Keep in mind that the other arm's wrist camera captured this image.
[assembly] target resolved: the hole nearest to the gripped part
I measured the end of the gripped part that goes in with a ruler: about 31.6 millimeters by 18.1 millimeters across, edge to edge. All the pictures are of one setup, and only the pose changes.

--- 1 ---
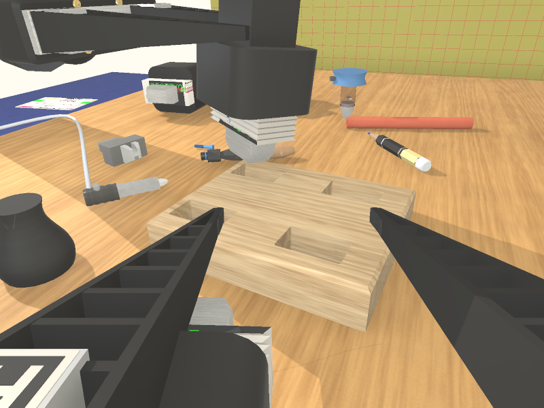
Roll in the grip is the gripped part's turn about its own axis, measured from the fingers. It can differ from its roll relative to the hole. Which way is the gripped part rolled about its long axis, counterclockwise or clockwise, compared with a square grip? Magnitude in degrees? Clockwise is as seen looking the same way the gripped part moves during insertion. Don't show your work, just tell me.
clockwise, 28°
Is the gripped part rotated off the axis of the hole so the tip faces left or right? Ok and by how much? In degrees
left, 6°
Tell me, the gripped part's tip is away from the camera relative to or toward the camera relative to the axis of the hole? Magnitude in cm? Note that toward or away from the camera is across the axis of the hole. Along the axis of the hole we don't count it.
away, 0.25 cm
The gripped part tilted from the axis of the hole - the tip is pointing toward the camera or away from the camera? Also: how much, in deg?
toward, 1°
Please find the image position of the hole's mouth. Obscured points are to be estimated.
(258, 172)
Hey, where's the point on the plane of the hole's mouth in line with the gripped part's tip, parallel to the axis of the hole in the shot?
(249, 171)
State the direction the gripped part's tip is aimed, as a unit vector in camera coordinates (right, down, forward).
[-0.09, 0.88, 0.46]

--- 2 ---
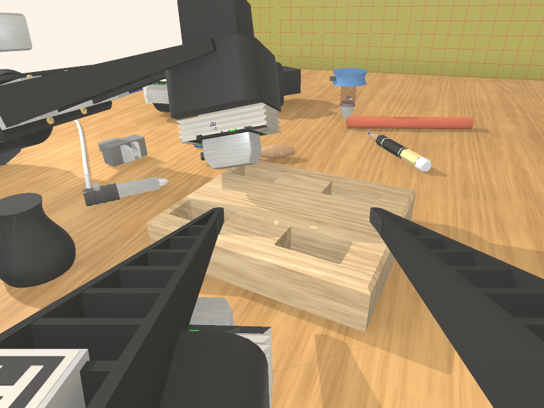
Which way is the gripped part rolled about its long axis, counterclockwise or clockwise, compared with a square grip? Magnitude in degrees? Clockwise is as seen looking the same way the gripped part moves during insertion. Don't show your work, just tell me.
clockwise, 3°
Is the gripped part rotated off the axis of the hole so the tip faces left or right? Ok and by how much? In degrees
right, 4°
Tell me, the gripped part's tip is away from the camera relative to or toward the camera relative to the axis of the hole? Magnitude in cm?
toward, 0.65 cm
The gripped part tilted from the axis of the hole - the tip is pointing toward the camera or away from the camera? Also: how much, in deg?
toward, 27°
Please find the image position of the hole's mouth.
(258, 172)
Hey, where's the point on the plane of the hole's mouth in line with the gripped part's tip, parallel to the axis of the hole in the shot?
(235, 177)
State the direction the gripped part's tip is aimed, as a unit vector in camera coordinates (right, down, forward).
[0.12, 0.99, 0.03]

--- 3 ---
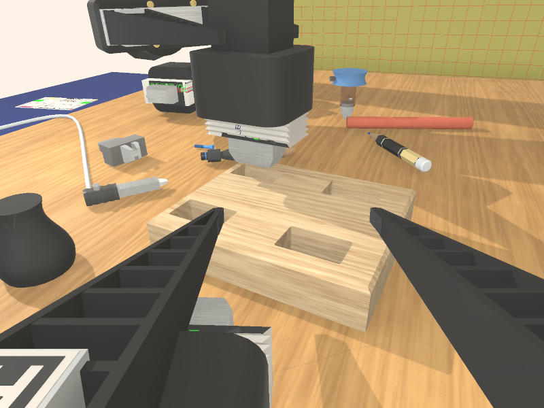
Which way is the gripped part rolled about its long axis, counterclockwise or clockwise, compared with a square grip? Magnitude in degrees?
counterclockwise, 29°
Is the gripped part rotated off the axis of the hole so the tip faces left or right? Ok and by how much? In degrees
0°
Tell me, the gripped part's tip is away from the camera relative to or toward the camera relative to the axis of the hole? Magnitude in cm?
0.00 cm
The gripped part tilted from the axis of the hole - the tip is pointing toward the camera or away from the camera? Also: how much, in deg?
0°
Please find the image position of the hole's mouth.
(258, 172)
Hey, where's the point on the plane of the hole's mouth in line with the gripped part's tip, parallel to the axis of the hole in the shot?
(258, 172)
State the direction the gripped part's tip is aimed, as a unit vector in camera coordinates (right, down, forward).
[0.02, 0.88, 0.48]

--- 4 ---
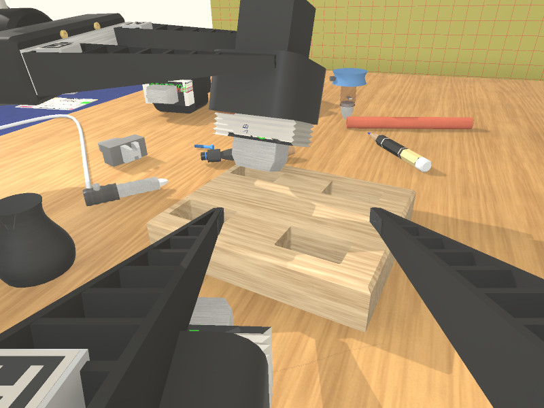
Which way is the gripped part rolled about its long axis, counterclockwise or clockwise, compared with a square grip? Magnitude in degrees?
clockwise, 20°
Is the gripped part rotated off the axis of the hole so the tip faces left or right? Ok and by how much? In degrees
left, 9°
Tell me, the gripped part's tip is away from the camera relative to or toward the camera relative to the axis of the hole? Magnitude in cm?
0.00 cm
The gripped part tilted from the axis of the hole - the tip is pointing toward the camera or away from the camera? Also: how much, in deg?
toward, 17°
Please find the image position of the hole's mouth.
(258, 172)
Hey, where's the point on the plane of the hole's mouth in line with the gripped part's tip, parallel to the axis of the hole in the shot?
(258, 172)
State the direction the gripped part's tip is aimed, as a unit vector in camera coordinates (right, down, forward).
[-0.13, 0.97, 0.19]

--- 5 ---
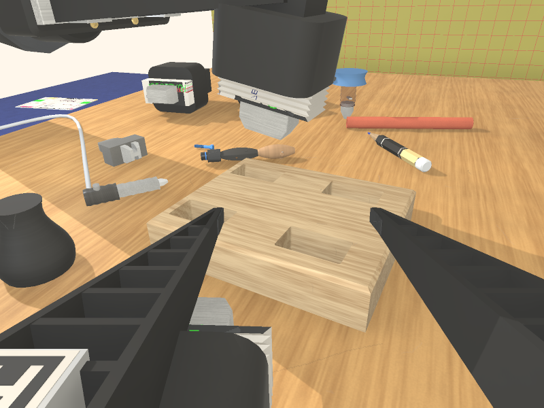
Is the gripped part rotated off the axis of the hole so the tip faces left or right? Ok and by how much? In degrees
left, 8°
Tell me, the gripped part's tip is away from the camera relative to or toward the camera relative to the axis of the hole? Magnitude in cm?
toward, 0.21 cm
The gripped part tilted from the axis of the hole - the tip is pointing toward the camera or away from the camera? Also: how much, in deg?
away, 5°
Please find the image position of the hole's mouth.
(258, 172)
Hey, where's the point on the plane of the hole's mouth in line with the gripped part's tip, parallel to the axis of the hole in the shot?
(268, 173)
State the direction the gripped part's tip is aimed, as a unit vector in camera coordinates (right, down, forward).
[-0.13, 0.82, 0.55]

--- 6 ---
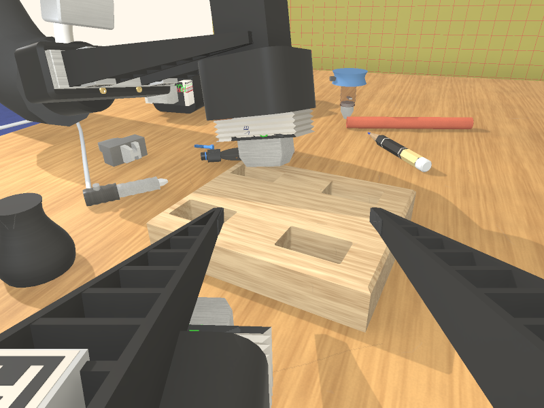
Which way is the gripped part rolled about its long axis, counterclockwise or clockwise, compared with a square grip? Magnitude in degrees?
0°
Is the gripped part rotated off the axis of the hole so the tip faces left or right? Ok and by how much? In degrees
right, 5°
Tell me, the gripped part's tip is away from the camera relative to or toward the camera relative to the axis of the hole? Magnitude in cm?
away, 0.32 cm
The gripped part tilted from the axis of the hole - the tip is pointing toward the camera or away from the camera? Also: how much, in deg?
toward, 14°
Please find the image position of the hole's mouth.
(258, 172)
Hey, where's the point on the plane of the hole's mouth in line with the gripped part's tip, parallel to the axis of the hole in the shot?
(268, 169)
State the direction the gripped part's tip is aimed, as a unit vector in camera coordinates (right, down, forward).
[0.11, 0.96, 0.26]

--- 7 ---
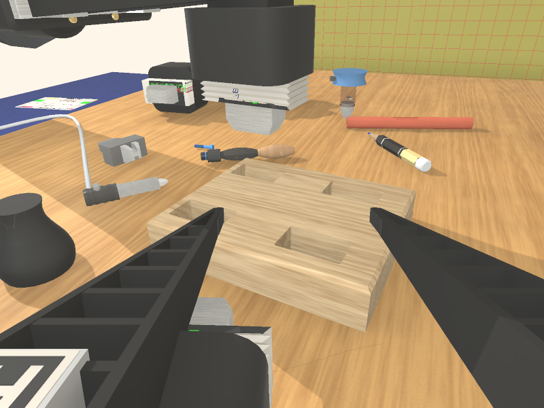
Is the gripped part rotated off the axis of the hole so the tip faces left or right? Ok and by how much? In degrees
0°
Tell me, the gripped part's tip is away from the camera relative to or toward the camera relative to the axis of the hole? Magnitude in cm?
0.00 cm
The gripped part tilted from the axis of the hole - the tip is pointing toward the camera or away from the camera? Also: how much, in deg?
0°
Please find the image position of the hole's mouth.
(258, 172)
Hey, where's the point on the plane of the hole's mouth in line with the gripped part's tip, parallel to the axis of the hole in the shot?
(258, 172)
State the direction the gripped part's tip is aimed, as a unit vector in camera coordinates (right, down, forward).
[0.02, 0.88, 0.48]

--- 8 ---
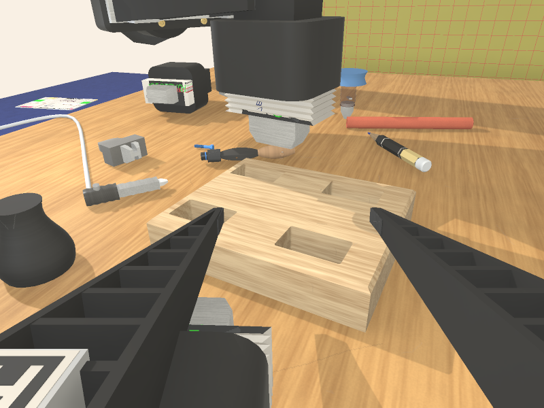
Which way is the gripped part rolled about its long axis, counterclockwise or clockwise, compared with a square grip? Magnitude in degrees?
counterclockwise, 22°
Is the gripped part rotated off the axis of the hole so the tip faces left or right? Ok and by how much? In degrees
0°
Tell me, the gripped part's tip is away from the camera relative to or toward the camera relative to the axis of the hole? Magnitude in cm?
toward, 0.82 cm
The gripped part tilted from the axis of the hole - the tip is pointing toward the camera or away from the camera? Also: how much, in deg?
0°
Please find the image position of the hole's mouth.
(258, 172)
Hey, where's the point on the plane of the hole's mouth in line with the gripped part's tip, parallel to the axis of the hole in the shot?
(279, 177)
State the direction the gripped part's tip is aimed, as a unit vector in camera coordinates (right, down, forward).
[0.02, 0.88, 0.48]
